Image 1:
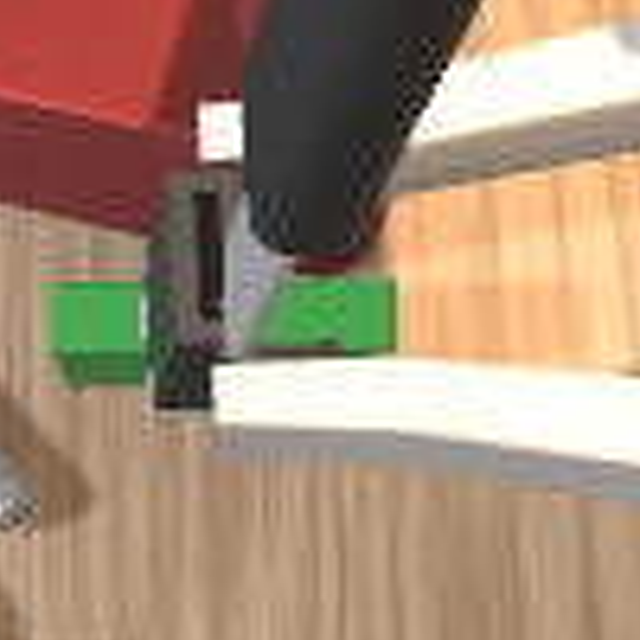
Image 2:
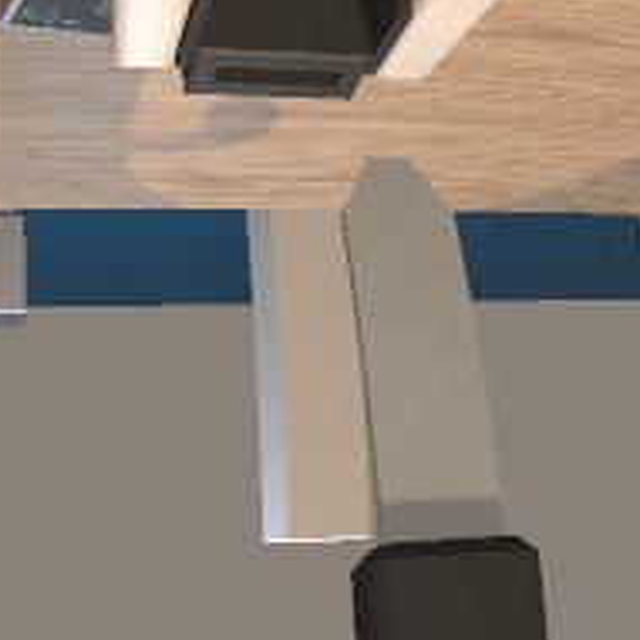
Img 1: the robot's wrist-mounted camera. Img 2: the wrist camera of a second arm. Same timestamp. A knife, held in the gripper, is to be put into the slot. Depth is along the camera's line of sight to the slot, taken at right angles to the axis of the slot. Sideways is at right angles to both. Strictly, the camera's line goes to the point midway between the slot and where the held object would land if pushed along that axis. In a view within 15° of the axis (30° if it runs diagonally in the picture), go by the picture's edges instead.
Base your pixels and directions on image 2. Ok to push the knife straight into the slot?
No. Move the knife 12 mm to the left and 5 mm nearer to the camera. Then guide it straight in.

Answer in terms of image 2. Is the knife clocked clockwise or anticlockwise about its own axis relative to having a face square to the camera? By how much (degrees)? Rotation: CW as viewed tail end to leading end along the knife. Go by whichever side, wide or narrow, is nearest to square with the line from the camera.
23.6° clockwise
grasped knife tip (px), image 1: [226, 325]
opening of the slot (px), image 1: [210, 255]
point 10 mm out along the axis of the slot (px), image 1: [220, 226]
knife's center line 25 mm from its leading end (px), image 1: [258, 249]
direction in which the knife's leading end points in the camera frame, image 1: [0.00, 0.32, 0.95]
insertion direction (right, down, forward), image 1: [0.00, 0.32, 0.95]
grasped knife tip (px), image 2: [387, 158]
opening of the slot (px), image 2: [277, 77]
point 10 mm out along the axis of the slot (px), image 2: [288, 142]
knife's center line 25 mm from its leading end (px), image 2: [419, 344]
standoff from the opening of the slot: 12 mm
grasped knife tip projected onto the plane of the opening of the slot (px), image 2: [372, 83]
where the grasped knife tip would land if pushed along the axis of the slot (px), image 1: [213, 356]

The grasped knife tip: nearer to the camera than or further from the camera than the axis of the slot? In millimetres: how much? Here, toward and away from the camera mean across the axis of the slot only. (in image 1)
12 mm nearer

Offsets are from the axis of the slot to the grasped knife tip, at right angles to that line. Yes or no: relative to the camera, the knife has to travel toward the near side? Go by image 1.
No
